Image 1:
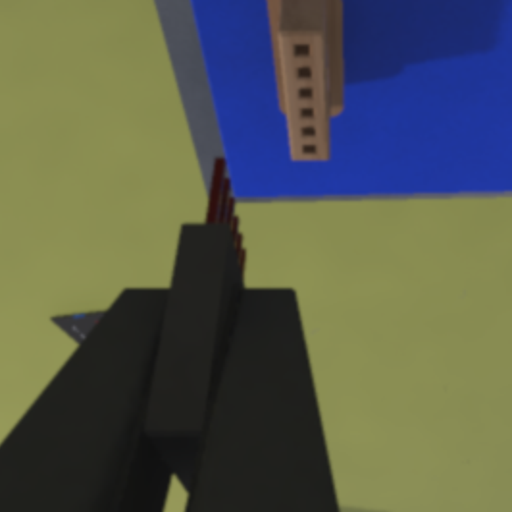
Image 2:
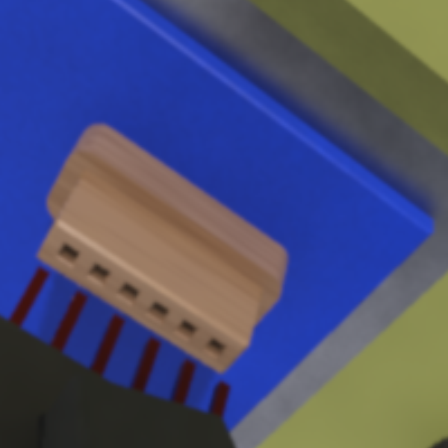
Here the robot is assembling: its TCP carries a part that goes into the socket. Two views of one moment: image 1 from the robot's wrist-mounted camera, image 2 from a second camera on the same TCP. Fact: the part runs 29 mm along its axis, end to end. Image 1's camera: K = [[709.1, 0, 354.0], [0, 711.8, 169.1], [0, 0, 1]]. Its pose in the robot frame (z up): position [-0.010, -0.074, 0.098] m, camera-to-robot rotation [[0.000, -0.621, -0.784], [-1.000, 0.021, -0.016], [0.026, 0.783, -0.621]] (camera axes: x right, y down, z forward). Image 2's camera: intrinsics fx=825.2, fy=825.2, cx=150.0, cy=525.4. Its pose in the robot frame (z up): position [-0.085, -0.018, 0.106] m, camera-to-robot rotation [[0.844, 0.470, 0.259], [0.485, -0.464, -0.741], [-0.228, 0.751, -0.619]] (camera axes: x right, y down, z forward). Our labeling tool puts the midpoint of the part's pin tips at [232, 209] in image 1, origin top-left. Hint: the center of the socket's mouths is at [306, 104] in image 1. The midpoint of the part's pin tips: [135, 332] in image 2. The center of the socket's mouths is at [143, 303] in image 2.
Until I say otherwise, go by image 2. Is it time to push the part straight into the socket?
No. Shift the part 8.3 mm away from the camera. Then push it straight in.
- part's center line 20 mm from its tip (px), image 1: [210, 381]
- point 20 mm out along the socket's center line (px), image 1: [303, 240]
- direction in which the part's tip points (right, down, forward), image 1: [0.00, -0.78, 0.62]
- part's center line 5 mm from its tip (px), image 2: [120, 369]
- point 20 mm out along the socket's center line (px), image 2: [89, 438]
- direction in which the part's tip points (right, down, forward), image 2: [0.22, -0.74, 0.64]
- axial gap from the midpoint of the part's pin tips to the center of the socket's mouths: 14.7 mm
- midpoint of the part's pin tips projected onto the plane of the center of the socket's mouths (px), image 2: [173, 236]
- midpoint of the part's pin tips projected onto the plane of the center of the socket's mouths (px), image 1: [241, 113]
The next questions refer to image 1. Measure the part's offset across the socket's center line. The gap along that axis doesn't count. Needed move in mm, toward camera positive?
2.5 mm
